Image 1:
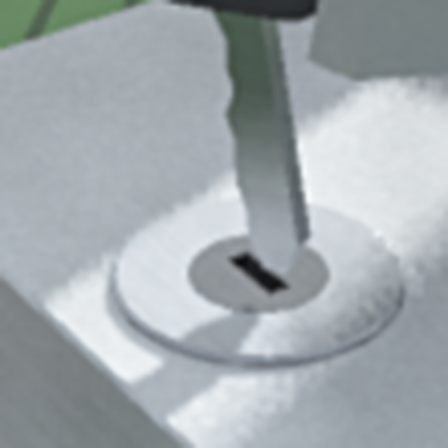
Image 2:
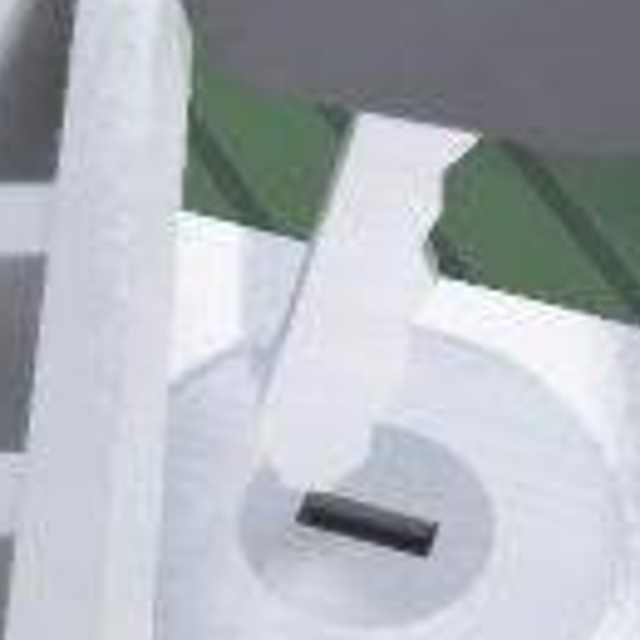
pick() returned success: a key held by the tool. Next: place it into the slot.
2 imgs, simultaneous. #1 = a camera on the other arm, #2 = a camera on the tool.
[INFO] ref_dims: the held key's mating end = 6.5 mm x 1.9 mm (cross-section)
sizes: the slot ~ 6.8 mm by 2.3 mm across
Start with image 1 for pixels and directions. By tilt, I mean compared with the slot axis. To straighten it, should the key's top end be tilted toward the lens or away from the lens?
Toward the lens, 7.0 degrees.
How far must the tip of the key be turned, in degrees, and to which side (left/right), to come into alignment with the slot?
9.6 degrees, left
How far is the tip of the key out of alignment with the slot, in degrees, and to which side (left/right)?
9.6 degrees, right
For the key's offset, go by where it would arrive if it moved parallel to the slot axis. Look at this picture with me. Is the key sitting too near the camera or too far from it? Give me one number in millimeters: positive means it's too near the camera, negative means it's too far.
+2.5 mm
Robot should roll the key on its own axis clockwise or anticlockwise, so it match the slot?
clockwise
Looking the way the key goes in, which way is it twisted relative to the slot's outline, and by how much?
Counterclockwise, 16.8°
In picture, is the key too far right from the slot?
Yes
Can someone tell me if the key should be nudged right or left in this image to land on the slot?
It should be nudged left.
